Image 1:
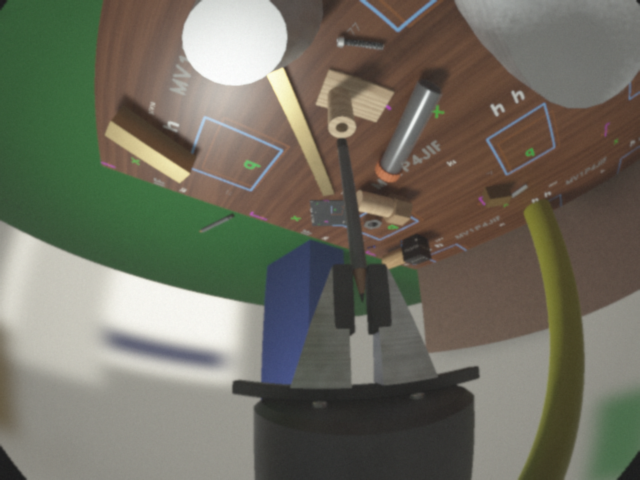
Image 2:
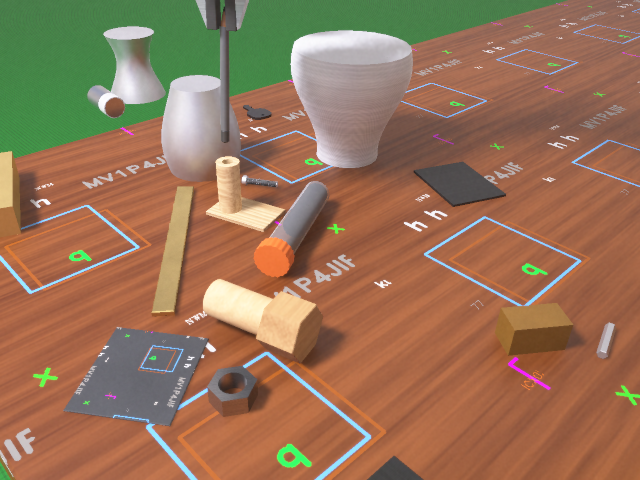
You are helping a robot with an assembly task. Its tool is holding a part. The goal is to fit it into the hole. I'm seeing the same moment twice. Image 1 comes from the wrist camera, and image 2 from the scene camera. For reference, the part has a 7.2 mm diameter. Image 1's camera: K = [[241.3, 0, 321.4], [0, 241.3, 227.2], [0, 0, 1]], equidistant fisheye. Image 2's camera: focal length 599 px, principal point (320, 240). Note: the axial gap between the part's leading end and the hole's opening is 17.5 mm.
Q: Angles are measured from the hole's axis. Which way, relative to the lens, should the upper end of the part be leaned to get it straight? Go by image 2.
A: Toward the lens
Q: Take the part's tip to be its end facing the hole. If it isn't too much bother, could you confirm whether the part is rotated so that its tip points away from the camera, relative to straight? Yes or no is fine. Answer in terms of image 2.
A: No
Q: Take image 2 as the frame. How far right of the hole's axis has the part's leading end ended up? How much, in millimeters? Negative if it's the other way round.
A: -0.7
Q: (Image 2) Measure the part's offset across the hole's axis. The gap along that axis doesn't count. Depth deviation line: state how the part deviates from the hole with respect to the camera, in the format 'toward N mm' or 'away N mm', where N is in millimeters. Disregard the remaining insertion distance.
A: away 2.2 mm
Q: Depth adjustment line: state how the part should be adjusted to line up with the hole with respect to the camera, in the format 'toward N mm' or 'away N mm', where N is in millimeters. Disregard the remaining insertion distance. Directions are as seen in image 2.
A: toward 2.2 mm
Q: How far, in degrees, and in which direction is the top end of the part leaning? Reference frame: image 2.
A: 3° to the right
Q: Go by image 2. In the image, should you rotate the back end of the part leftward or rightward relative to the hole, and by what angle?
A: Leftward, 3°
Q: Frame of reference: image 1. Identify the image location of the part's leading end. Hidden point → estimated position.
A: (341, 140)
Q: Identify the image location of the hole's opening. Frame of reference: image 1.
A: (342, 127)
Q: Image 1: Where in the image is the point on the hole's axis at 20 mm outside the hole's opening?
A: (343, 145)
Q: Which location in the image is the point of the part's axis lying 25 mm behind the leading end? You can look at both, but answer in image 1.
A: (345, 164)
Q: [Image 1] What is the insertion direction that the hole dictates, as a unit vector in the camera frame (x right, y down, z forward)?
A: [0.00, -0.88, 0.48]
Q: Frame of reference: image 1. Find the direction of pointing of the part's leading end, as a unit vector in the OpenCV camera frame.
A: [-0.03, -0.83, 0.56]
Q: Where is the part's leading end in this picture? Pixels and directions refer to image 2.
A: (225, 141)
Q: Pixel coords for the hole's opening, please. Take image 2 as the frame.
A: (227, 161)
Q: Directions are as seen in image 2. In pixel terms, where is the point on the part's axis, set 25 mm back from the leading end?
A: (225, 112)
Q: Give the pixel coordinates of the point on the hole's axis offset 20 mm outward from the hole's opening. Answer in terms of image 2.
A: (226, 140)
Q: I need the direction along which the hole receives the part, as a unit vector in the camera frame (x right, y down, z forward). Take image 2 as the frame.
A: [-0.02, 0.83, 0.55]
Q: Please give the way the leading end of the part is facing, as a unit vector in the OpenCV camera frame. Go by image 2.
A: [-0.07, 0.88, 0.48]
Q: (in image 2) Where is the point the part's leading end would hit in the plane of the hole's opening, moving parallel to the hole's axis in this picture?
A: (226, 160)
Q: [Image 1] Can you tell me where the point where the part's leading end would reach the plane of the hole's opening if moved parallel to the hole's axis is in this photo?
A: (340, 125)
